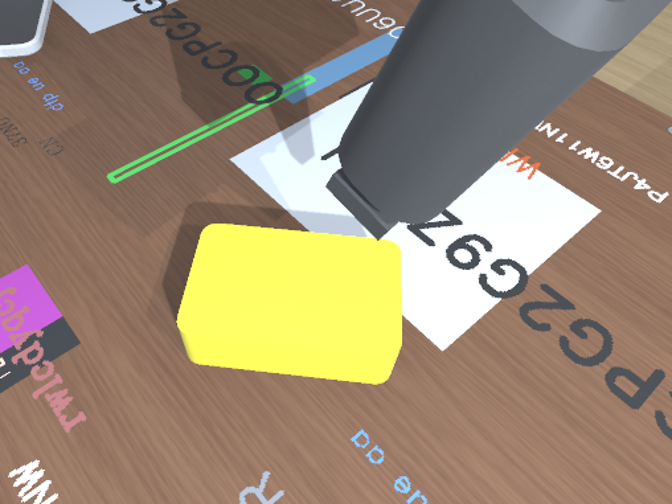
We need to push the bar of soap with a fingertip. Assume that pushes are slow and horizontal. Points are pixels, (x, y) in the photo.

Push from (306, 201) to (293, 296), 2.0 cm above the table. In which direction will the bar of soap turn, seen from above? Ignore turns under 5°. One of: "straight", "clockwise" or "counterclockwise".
straight
